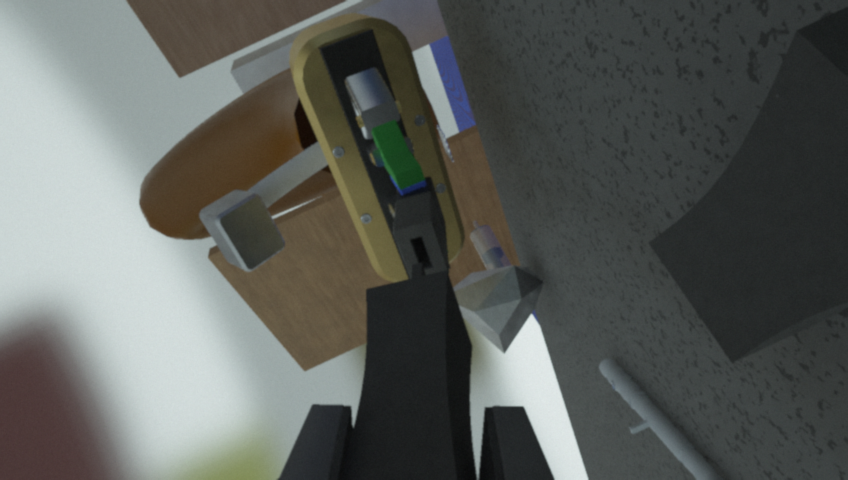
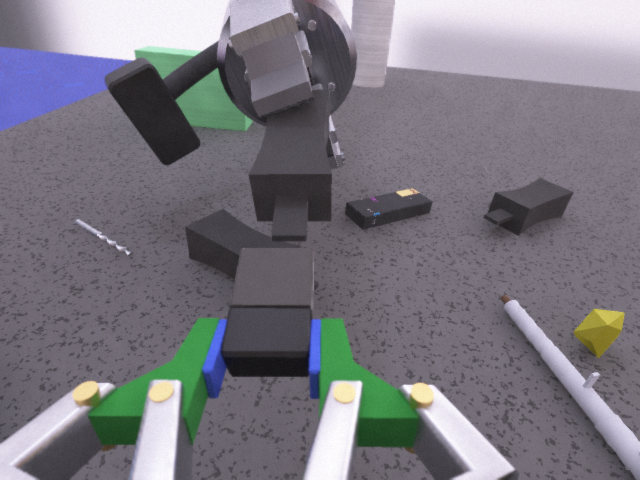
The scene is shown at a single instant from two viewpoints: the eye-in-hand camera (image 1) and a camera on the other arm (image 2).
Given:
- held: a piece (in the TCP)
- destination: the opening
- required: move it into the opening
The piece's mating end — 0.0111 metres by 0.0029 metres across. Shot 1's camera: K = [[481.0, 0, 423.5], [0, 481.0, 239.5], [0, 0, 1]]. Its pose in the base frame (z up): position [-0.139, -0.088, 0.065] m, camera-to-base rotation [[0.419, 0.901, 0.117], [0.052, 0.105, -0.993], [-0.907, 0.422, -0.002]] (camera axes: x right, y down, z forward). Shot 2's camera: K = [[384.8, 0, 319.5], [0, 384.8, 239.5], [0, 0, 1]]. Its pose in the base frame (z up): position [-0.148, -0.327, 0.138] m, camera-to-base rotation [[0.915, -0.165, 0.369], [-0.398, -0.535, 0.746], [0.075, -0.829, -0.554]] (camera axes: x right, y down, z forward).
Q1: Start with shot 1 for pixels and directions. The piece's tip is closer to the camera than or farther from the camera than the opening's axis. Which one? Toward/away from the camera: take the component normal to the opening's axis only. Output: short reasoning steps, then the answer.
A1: Shot 1: tip at (422, 277), opening at (421, 253)
Shot 2: tip at (288, 238), opening at (278, 261)
Let g be the gap along the axis, d the offset away from shot 1's camera, and s the offset to the right in shot 1
s ≈ 0.1 mm
In shot 1 it looks 7.1 mm out along the axis: 0.56 g + 0.83 d = 7.1
In shot 2 it looks 2.4 mm across the axis (right is positive): 0.9 d + 0.44 s = 2.4
Solving: g = 8.8 mm, d = 2.6 mm
Final answer: farther

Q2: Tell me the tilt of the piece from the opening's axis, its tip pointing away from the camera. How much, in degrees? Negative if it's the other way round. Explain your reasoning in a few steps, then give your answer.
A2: Tip at (422, 277)
50 mm back along its center line: (419, 416)
If it were straight, that would be at (421, 416)
The difference has a component of 0.1 px closer to the camera
At about 3.01 px/mm, that's 0.1 / 3.01 = 0.0 mm
Its rear end leans asin(0.0 / 50) = 0° that way
Final answer: 0

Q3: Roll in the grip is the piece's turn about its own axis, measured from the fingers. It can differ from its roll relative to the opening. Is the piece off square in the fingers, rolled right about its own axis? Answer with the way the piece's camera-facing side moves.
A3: no

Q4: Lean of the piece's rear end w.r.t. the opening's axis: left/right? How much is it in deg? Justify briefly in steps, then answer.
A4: Tip at (422, 277)
50 mm back along its center line: (419, 416)
If it were straight, that would be at (421, 416)
The difference has a component of 2.4 px left
At about 4.64 px/mm, that's 2.4 / 4.64 = 0.5 mm
Its rear end leans asin(0.5 / 50) = 1° that way, so its tip points right
Final answer: left, 1 deg
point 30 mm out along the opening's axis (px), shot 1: (421, 317)
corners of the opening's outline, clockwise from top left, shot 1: (411, 240), (421, 237), (432, 266), (421, 269)
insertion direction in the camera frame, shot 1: [0.00, -0.53, 0.85]
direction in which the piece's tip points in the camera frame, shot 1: [0.01, -0.53, 0.85]
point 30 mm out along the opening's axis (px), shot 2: (285, 196)
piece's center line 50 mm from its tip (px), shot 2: (296, 148)
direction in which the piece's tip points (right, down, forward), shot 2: [-0.01, 0.74, -0.68]
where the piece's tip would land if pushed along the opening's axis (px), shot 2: (287, 260)
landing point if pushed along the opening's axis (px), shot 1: (422, 260)
